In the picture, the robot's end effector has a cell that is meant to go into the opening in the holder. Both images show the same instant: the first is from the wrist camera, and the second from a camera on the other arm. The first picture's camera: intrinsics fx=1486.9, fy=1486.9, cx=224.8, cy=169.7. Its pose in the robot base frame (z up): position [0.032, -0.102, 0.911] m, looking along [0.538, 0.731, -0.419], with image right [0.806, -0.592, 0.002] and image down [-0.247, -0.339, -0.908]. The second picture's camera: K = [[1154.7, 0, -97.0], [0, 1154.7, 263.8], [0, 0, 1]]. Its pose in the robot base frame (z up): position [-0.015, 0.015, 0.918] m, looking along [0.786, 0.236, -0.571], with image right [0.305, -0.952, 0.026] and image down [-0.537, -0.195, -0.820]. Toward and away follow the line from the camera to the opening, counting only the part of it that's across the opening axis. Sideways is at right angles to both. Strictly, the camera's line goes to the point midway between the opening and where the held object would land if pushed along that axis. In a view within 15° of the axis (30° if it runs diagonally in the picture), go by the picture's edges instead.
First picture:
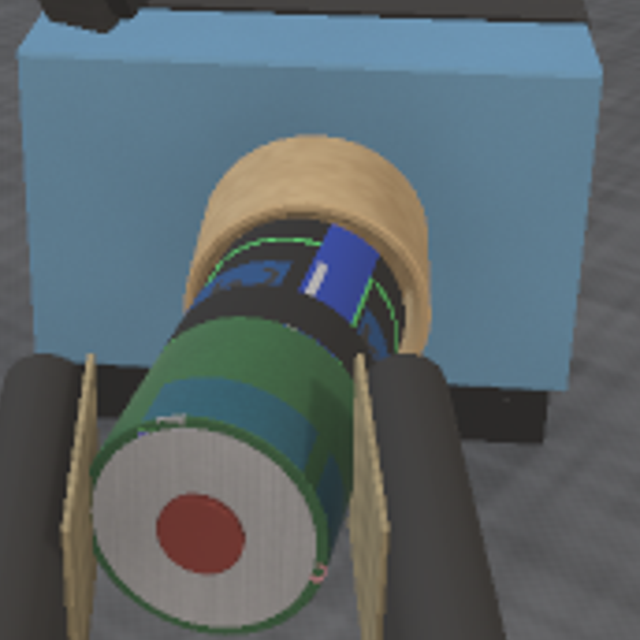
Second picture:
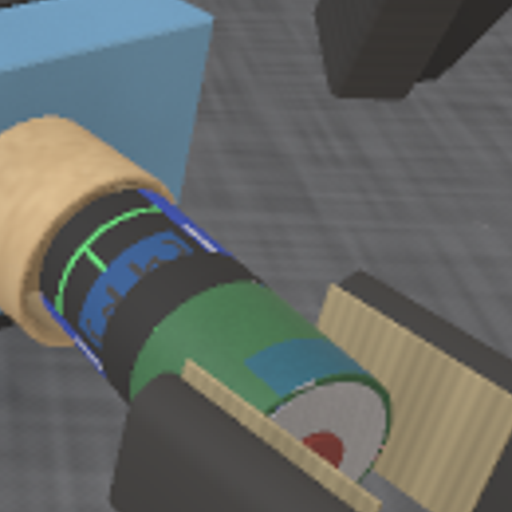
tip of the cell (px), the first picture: (306,308)
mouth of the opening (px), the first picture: (306,314)
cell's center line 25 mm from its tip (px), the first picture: (261,405)
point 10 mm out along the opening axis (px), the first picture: (302,354)
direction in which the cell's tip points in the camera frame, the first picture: [0.26, -0.36, 0.90]
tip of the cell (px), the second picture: (111,260)
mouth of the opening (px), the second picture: (100,264)
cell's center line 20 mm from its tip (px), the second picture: (179,328)
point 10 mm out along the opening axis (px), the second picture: (140,297)
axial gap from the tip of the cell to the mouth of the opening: 2.1 mm
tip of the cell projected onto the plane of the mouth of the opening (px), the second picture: (103,253)
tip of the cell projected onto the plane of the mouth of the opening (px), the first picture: (307,300)
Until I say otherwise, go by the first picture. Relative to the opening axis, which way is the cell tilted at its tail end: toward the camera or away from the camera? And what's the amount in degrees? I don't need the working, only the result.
2° toward
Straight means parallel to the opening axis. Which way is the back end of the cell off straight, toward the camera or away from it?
Toward the camera, by 2°.
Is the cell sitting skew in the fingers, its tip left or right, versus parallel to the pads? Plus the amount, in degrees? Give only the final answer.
15° right
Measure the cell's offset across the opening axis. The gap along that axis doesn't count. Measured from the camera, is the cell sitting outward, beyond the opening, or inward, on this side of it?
Inward
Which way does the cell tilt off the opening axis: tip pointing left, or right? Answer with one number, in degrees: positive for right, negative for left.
+9
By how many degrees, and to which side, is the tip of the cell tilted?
9° to the right
